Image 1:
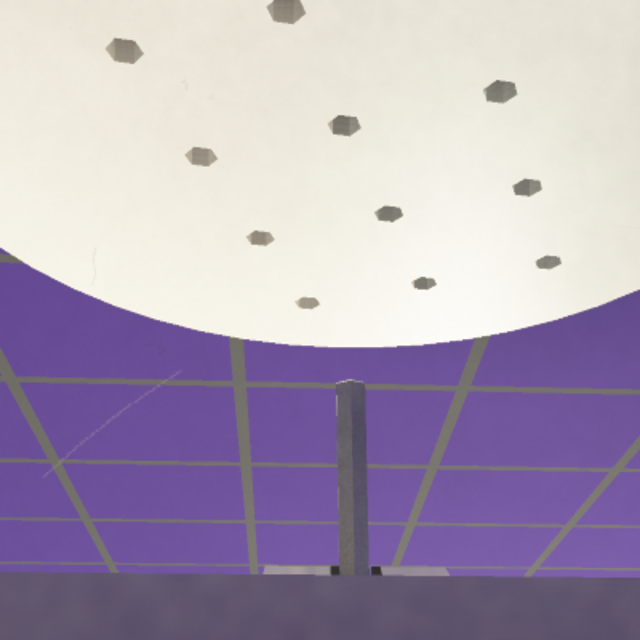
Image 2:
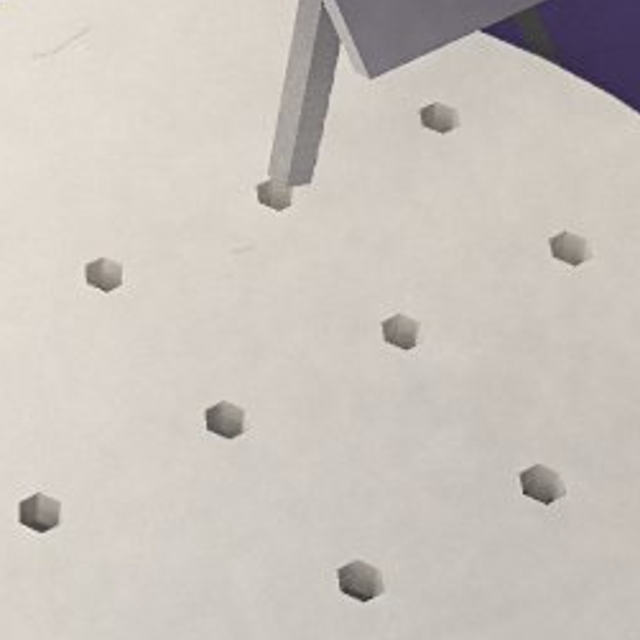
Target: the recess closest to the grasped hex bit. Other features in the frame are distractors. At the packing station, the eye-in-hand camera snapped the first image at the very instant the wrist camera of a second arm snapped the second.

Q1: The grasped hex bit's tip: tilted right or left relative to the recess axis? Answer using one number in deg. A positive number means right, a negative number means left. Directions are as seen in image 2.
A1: +2

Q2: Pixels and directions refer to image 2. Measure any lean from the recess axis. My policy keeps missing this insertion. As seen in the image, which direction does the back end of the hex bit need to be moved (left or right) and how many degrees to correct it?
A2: Right, 2 degrees

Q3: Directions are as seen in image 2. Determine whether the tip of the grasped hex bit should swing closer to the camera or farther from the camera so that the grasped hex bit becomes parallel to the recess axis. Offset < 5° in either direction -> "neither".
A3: neither

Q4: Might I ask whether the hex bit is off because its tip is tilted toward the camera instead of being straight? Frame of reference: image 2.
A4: No

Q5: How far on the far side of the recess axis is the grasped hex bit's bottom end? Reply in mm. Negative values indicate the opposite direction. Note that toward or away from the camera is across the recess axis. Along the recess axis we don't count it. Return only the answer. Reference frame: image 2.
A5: -1

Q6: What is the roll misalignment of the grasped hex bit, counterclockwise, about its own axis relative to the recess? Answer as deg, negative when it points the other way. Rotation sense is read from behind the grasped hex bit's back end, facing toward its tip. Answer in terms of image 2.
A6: -19
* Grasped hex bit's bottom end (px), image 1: (350, 384)
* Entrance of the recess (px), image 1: (344, 125)
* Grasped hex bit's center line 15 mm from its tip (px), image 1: (352, 491)
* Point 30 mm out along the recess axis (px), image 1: (345, 317)
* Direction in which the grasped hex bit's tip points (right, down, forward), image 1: [-0.02, -0.98, 0.17]
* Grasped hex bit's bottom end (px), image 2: (291, 171)
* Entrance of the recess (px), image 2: (226, 419)
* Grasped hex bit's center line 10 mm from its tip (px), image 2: (305, 96)
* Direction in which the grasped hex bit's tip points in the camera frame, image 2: [0.07, 0.56, 0.83]
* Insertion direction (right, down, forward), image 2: [0.02, 0.58, 0.81]
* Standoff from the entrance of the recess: 40 mm
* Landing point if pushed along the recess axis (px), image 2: (225, 424)
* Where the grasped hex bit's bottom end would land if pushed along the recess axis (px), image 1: (348, 127)
